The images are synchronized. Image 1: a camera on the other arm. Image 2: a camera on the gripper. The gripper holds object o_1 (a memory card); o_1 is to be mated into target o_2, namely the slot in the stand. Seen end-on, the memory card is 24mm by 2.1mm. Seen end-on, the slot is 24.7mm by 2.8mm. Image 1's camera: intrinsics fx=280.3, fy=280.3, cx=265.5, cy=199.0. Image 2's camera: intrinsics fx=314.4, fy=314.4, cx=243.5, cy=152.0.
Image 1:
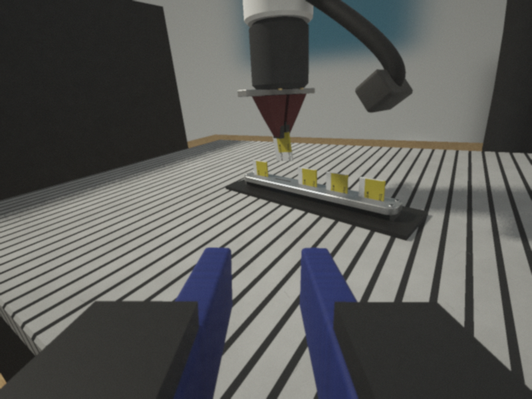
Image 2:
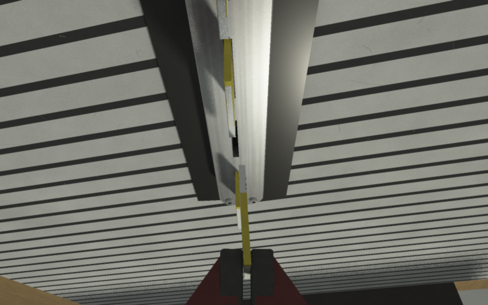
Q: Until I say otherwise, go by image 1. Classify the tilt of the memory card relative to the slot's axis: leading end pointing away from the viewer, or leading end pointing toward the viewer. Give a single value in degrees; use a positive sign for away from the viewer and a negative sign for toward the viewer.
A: -4

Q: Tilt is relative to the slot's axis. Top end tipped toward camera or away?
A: away

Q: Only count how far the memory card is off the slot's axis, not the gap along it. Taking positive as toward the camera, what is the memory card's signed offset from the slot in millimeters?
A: +6.6 mm

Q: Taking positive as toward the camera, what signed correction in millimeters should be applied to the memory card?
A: -6.6 mm

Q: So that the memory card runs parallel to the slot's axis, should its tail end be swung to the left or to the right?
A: Right

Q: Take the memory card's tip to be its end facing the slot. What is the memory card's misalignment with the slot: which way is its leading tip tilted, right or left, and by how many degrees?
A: Right, 6 degrees
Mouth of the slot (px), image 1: x=282, y=179
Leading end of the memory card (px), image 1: x=284, y=160
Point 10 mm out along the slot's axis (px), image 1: x=282, y=172
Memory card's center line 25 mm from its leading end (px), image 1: x=281, y=139
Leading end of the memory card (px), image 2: x=242, y=180
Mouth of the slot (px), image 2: x=234, y=140
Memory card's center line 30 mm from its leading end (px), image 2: x=246, y=266
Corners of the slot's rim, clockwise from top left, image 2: x=229, y=120, x=236, y=120, x=239, y=157, x=233, y=157
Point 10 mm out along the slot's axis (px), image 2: x=235, y=158
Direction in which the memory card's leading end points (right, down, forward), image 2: [-0.05, -0.86, 0.51]
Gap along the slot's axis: 25.0 mm
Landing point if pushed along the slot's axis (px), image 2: x=240, y=128
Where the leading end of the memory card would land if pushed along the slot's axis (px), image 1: x=285, y=181

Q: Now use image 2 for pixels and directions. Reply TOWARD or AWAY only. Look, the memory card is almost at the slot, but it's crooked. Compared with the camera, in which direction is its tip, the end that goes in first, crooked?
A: TOWARD

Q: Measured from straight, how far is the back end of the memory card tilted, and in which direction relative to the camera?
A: 7°, away from the camera

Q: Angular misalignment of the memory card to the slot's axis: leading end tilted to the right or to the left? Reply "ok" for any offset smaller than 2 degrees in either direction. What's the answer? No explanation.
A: ok
